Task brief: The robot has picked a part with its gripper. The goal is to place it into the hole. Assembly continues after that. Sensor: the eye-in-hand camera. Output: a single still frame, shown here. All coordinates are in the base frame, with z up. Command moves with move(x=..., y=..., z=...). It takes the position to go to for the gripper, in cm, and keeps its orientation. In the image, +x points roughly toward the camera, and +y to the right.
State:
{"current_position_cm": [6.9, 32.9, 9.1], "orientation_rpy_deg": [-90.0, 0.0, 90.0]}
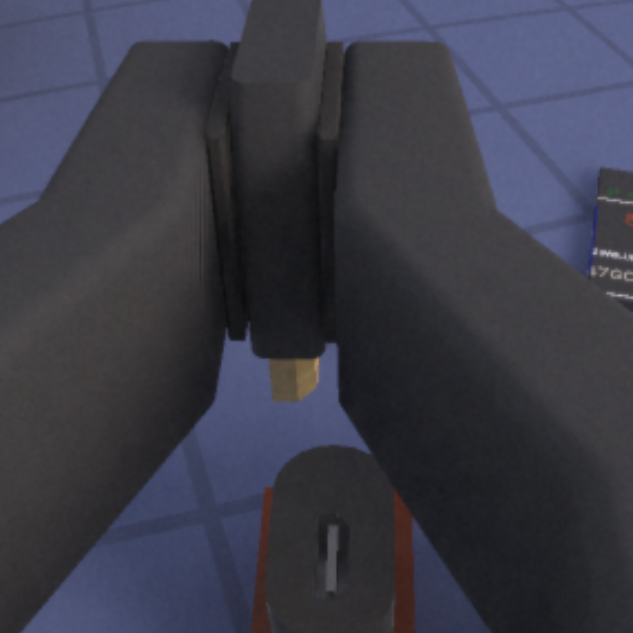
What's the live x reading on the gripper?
6.9

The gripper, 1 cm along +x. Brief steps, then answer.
Now at [6.9, 32.9, 9.1]
Move by [1.0, 0.0, 0.0]
x: 6.9 + 1.0 = 7.9
y: 32.9 + 0.0 = 32.9
z: 9.1 + 0.0 = 9.1
So: move(x=7.9, y=32.9, z=9.1)

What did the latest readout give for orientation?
[-90.0, 0.0, 90.0]

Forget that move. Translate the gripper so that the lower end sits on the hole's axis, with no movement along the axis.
move(x=7.0, y=33.2, z=9.1)
